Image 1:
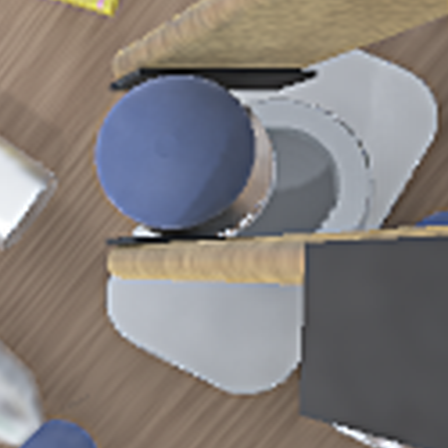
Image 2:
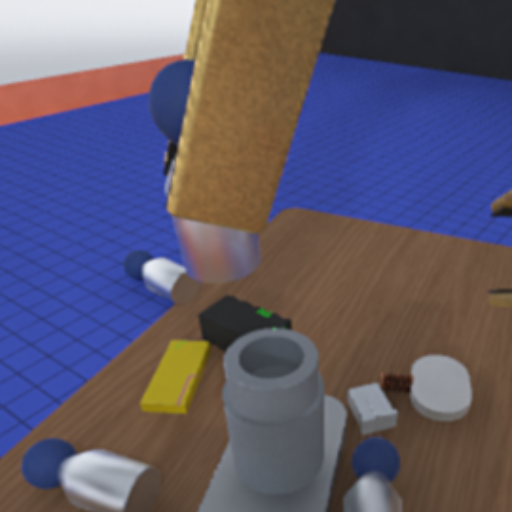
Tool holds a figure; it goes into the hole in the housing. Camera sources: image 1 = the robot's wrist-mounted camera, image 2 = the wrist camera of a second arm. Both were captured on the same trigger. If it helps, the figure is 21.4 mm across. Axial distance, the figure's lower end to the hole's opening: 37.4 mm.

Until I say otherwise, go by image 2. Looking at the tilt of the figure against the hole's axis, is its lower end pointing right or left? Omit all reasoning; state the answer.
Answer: Right
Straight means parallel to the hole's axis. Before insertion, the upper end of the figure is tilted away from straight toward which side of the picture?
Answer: Left
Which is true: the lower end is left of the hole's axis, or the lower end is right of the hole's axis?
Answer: Left
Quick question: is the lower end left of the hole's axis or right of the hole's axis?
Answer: Left
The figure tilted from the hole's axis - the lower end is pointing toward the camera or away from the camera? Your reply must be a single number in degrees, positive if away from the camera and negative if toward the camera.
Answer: +1
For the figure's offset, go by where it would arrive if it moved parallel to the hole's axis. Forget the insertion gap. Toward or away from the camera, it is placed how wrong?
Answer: Too much toward the camera
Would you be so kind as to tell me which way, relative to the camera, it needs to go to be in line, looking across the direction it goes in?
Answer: Away from the camera
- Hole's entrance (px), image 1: (274, 186)
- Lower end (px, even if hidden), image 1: (201, 173)
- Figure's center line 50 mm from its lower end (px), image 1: (167, 147)
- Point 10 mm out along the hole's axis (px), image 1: (275, 183)
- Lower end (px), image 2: (223, 263)
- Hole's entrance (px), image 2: (271, 356)
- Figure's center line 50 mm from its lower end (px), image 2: (186, 71)
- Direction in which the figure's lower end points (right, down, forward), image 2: [0.03, 0.79, 0.62]
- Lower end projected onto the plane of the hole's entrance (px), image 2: (236, 362)
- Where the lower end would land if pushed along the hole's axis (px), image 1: (206, 188)
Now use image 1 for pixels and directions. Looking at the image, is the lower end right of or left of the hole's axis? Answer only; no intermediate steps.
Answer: Left
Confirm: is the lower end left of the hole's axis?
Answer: Yes
